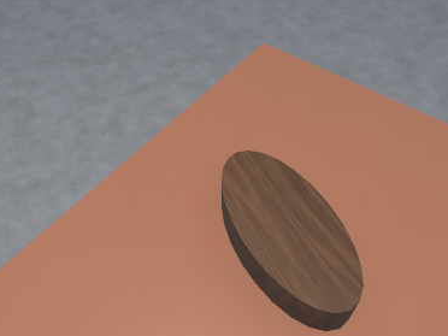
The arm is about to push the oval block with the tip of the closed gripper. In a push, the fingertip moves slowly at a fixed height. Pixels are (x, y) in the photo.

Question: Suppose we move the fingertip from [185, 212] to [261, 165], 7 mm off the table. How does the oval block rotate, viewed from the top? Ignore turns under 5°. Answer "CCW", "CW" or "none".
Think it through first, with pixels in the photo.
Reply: In the photo, it goes mostly right.
The center of mass is at [284, 233]. Projected to the push's height, it's at [283, 240].
The push's line passes above the center of mass.
Pushing right, above the center of mass, turns it clockwise.
Answer: CW
